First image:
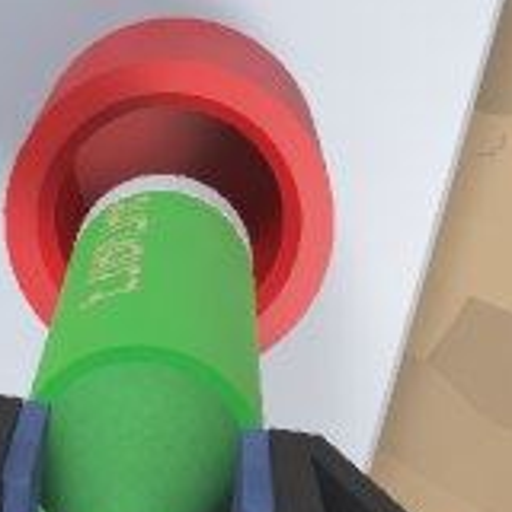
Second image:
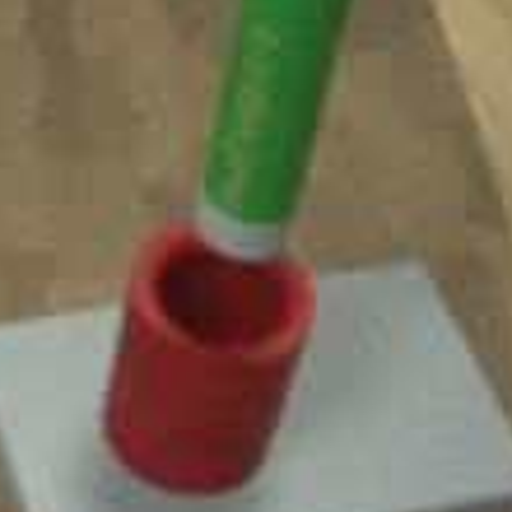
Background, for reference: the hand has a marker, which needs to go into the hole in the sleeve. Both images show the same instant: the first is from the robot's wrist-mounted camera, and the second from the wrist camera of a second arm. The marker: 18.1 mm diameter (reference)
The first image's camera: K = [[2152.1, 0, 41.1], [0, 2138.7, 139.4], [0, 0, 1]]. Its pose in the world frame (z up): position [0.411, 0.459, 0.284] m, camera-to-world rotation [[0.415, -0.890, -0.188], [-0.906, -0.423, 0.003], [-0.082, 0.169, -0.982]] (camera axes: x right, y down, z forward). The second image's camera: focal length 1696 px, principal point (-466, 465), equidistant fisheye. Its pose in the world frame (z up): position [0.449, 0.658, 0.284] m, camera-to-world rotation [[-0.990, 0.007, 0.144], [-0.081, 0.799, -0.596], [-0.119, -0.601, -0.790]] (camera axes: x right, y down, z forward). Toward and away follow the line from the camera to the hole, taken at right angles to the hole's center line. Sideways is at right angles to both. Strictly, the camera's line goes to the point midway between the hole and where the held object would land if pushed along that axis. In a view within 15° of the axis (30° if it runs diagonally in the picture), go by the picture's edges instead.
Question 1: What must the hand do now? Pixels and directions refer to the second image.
It's lined up and straight, so slide it straight in.
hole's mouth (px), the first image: (168, 222)
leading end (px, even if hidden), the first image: (163, 258)
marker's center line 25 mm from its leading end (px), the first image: (156, 319)
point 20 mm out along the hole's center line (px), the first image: (163, 263)
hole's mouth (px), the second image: (223, 289)
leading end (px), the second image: (241, 227)
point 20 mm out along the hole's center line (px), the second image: (243, 213)
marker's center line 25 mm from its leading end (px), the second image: (267, 124)
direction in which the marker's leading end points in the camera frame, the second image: [0.12, 0.60, 0.79]
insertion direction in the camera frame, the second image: [0.12, 0.60, 0.79]
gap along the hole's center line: 16.3 mm
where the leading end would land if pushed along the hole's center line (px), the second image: (225, 289)
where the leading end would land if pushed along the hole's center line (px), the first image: (167, 225)
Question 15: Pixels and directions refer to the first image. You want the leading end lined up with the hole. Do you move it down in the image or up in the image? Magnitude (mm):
0.4 mm up
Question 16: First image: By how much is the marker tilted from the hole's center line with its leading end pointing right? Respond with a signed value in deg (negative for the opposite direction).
-0.1
